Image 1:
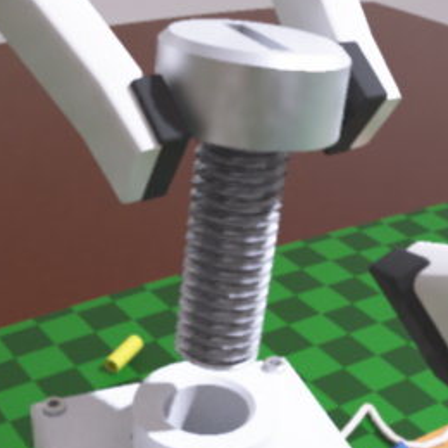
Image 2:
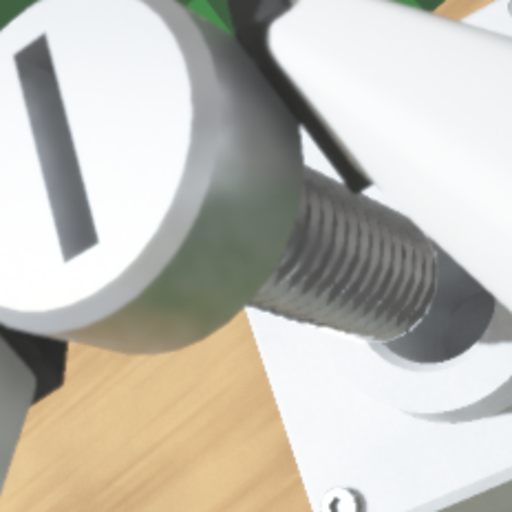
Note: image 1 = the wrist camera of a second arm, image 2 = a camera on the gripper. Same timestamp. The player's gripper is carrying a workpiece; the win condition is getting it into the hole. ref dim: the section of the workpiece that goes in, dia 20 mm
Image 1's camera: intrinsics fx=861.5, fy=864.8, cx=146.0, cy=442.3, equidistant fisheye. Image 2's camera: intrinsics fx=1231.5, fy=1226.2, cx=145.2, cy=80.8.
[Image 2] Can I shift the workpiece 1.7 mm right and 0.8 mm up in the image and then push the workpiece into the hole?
Not yet. Swing the workpiece's tail end 5° right and 2° up in the image, pivoting on its tip. Then make that move, and push it straight in.
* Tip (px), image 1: [215, 350]
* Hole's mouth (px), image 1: [206, 404]
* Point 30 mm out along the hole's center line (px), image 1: [211, 296]
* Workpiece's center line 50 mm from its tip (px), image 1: [242, 143]
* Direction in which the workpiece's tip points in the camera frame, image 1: [-0.07, 0.79, 0.61]
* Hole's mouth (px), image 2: [425, 293]
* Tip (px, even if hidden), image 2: [378, 277]
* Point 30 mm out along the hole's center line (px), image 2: [347, 242]
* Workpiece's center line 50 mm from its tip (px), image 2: [182, 196]
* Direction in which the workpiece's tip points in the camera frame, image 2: [0.60, 0.31, 0.74]
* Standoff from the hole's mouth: 14.9 mm
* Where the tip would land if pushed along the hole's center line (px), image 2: [415, 300]
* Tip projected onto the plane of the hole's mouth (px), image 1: [213, 401]
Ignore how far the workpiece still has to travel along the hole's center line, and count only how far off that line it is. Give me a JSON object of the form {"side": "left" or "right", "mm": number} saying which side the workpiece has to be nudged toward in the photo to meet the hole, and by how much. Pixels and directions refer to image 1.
{"side": "left", "mm": 1.6}
